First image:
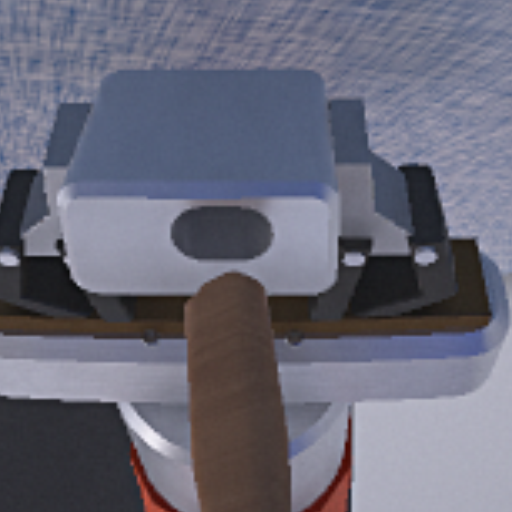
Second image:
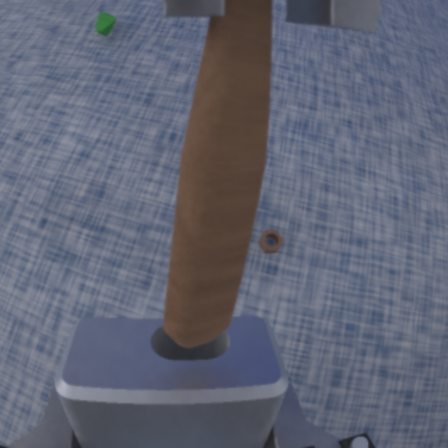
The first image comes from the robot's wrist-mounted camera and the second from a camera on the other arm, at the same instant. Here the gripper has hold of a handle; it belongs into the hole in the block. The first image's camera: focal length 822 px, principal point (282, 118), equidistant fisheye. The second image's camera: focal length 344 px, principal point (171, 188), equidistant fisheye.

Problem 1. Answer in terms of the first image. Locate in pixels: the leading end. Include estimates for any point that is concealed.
(224, 286)

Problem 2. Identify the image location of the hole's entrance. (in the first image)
(221, 234)

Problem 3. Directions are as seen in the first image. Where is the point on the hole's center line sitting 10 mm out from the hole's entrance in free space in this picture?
(218, 272)

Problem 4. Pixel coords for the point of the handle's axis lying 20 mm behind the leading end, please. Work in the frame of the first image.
(232, 373)

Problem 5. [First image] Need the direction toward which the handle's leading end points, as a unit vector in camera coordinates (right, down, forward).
[-0.11, -0.49, 0.87]

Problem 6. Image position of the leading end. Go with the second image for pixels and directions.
(195, 336)

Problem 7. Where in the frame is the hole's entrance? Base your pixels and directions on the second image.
(190, 340)

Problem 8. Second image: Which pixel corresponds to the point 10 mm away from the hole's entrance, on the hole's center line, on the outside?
(191, 307)

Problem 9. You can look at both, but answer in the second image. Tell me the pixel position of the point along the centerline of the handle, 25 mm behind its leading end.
(215, 223)

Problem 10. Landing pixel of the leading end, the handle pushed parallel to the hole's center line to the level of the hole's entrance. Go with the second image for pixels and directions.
(193, 359)

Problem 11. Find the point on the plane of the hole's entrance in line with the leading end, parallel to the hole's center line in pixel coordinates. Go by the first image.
(226, 259)

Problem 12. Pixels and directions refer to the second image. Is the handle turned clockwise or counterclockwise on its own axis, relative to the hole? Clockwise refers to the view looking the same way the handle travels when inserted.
counterclockwise

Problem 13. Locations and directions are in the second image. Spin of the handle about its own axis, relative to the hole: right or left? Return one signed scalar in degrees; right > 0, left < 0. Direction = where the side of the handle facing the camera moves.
+27

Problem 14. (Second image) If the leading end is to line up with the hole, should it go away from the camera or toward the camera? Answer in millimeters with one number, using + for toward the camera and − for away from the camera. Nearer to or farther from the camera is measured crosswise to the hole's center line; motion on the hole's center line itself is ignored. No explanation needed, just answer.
-5.6

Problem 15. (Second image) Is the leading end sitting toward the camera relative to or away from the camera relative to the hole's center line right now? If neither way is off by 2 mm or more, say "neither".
toward

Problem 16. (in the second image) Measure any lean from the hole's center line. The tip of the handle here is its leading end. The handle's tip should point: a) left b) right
b

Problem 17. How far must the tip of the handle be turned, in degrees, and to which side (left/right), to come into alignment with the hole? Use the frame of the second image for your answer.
6 degrees, right

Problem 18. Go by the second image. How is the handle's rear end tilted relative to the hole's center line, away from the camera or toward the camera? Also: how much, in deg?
1° away

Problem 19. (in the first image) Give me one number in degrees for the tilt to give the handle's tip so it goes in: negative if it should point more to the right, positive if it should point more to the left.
-6°

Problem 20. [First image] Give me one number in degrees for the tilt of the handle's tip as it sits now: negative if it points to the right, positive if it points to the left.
+6°
